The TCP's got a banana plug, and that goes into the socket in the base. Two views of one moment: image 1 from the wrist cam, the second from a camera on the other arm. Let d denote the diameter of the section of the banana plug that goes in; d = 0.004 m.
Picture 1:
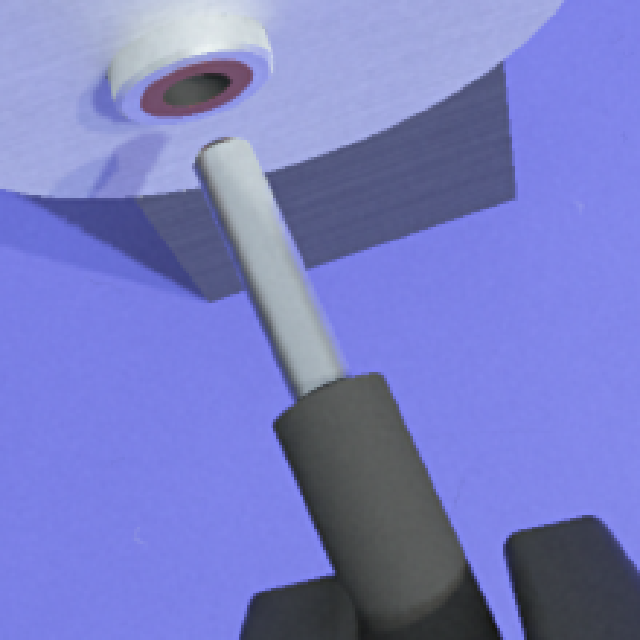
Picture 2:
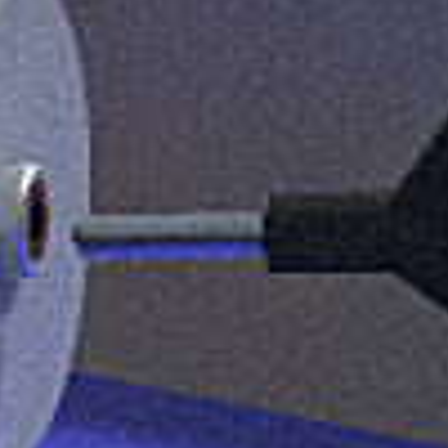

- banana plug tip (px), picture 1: (217, 147)
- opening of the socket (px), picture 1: (196, 89)
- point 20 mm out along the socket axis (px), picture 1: (284, 382)
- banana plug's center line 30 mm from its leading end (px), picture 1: (412, 593)
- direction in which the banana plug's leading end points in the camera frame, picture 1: [-0.39, -0.81, 0.43]
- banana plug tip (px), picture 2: (75, 237)
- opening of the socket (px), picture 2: (36, 221)
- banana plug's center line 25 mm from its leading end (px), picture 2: (348, 232)
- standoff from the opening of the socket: 4 mm
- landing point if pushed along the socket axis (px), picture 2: (37, 237)
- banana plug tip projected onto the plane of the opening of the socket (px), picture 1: (202, 97)

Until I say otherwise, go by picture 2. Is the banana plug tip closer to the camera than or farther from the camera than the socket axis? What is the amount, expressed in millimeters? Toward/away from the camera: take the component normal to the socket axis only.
0 mm

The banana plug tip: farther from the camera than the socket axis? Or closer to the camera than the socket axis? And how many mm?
0 mm

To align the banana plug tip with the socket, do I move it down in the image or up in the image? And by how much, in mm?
up, 1 mm

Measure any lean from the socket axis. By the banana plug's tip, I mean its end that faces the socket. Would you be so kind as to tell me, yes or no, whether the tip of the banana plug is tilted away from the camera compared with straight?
No

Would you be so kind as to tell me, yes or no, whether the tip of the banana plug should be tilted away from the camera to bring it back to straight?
Yes

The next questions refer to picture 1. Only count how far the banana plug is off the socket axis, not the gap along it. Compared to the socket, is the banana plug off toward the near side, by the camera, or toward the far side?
Toward the far side, 2 mm.

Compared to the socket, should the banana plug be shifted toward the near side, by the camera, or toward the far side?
Toward the near side, 2 mm.
